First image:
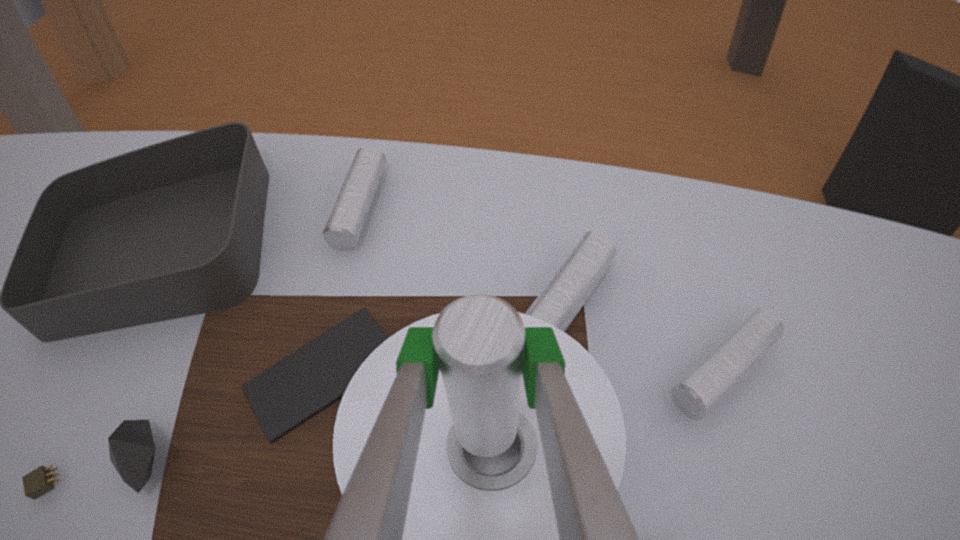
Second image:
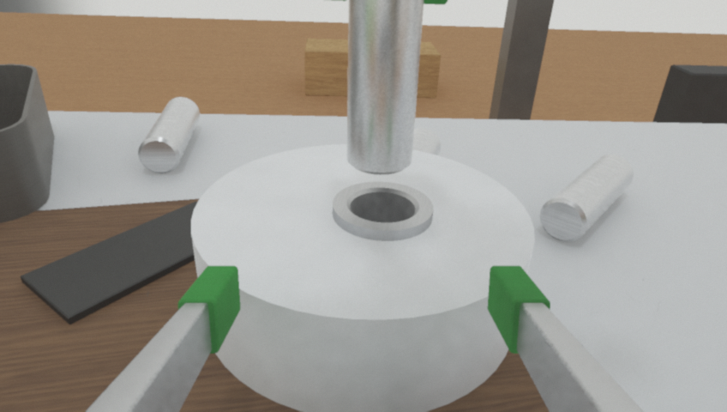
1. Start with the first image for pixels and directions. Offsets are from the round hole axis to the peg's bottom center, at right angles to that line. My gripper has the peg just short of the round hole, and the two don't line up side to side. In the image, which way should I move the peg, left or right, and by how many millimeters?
Right, 2 mm
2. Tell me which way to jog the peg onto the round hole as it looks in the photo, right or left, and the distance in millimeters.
Right, 2 millimeters
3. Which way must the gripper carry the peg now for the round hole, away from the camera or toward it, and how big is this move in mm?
Toward the camera, 2 mm.
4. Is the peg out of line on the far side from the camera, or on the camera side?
On the far side from the camera, 2 mm.
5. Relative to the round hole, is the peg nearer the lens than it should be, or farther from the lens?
Farther
